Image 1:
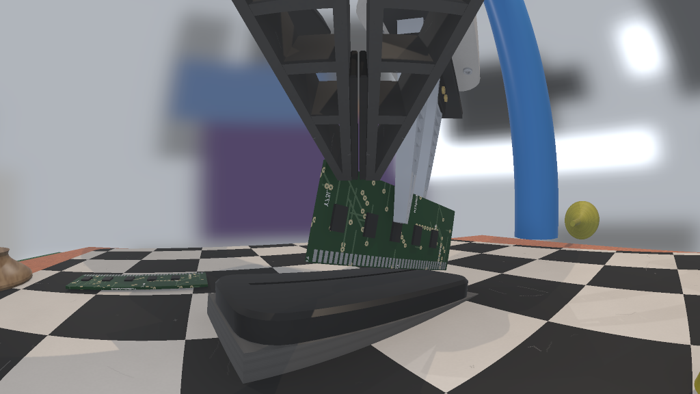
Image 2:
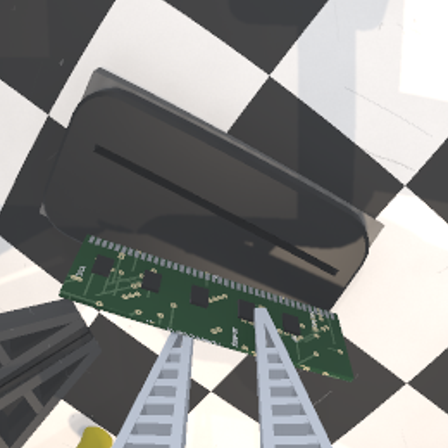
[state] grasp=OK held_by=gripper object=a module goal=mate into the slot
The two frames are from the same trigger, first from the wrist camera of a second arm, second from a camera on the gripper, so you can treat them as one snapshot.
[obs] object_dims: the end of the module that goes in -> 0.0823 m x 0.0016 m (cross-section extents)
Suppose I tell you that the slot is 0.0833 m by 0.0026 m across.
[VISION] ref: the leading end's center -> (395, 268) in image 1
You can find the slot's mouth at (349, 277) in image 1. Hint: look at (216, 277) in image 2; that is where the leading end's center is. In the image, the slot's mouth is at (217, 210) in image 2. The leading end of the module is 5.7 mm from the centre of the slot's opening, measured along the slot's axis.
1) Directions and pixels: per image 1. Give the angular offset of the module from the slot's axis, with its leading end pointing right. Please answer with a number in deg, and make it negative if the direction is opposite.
-7

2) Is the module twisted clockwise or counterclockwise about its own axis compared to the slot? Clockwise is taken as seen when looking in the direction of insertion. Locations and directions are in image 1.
Counterclockwise

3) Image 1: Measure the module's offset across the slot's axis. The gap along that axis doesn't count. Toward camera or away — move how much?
7 mm away from the camera.

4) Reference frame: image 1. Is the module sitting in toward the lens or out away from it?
in

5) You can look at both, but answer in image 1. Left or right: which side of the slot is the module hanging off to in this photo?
right

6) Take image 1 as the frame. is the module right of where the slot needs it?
yes

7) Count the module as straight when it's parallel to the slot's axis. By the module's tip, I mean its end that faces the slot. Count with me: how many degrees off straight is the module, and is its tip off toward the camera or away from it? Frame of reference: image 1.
4 degrees, toward the camera.

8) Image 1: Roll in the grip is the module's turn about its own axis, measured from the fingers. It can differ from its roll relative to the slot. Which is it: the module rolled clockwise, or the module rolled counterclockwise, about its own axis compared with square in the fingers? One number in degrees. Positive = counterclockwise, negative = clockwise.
-21
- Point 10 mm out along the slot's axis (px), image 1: (350, 253)
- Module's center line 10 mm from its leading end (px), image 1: (400, 242)
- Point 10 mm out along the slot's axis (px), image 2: (213, 223)
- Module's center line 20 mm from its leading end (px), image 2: (214, 318)
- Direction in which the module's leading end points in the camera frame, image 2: [0.00, -0.53, 0.85]
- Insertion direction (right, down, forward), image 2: [0.10, -0.45, 0.89]
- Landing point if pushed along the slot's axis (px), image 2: (218, 269)
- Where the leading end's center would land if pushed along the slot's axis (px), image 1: (394, 283)

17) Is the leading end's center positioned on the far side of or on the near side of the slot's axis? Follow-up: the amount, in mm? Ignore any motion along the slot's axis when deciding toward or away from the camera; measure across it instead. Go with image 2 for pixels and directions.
19 mm to the far side
